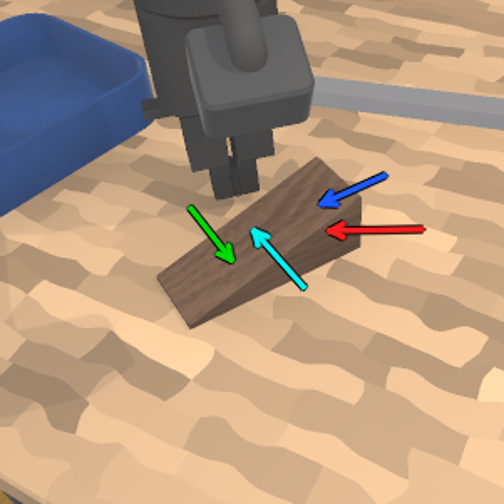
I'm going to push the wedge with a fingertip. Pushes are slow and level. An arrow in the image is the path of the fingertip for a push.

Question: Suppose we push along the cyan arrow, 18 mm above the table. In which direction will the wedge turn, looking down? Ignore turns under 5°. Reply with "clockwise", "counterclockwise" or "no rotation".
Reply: clockwise
